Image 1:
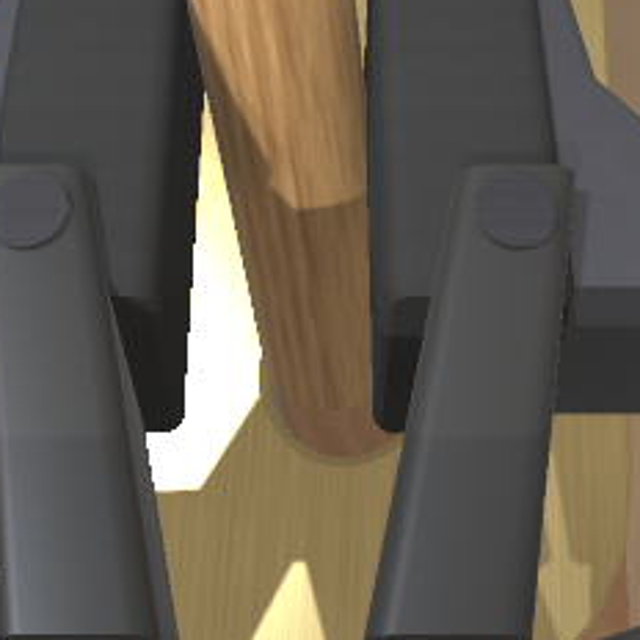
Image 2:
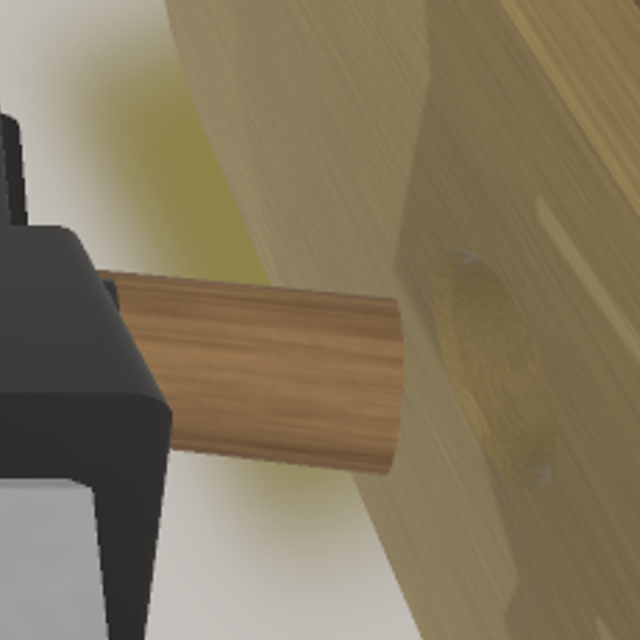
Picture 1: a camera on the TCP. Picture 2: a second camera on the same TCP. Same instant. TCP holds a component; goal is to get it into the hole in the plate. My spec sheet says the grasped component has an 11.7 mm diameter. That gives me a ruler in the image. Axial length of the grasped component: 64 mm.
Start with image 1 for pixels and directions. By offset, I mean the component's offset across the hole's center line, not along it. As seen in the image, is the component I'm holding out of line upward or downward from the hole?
upward
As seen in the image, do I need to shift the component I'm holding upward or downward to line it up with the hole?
downward
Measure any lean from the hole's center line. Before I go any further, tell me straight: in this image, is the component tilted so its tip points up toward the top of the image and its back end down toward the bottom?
No
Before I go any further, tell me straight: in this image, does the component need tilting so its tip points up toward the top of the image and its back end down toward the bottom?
Yes
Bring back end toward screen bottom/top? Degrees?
Toward screen bottom, 22°
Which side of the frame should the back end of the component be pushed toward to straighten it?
Left
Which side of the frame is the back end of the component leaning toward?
Right
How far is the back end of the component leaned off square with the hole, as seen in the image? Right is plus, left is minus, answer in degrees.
2°
